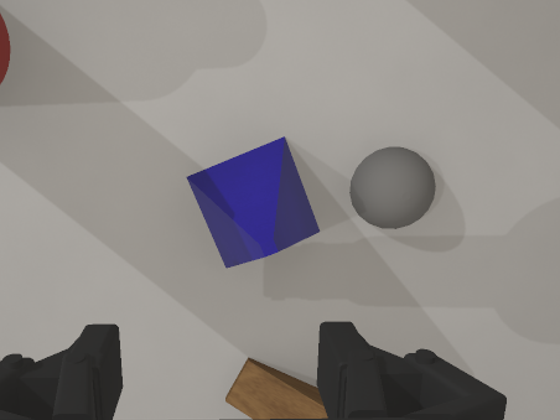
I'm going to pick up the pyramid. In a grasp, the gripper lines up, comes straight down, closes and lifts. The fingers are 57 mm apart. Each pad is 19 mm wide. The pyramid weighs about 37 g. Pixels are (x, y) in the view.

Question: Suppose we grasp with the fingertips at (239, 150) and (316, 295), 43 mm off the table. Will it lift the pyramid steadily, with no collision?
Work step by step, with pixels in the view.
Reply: Way in: clear.
The fingers overlap it by 17 mm from their tips.
Width at the pads: 15 mm
Once gripped, the pads press on it about 20° from head-on.
Weight: about 37 g
Center of mass: (257, 214), 2 mm horizontally from the middle of where it's gripped
The pads can hold that.
Answer: Yes
